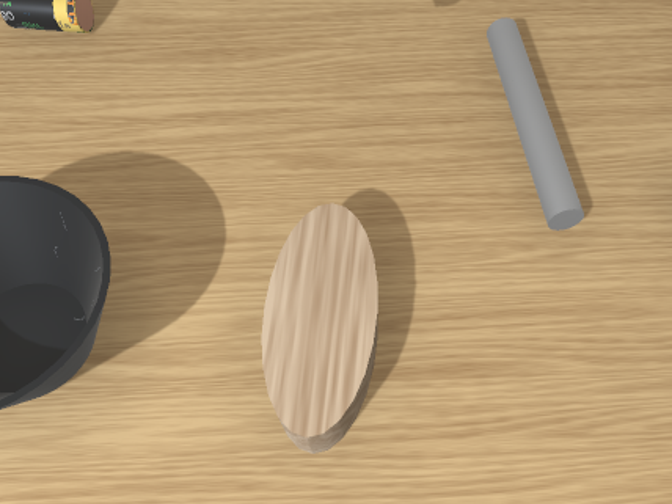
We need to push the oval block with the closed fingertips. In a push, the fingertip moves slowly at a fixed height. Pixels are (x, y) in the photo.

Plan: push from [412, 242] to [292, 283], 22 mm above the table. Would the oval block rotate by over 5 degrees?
Yes

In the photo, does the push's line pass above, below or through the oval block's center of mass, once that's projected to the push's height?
Above it

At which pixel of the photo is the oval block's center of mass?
[323, 322]

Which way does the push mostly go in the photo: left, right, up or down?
left
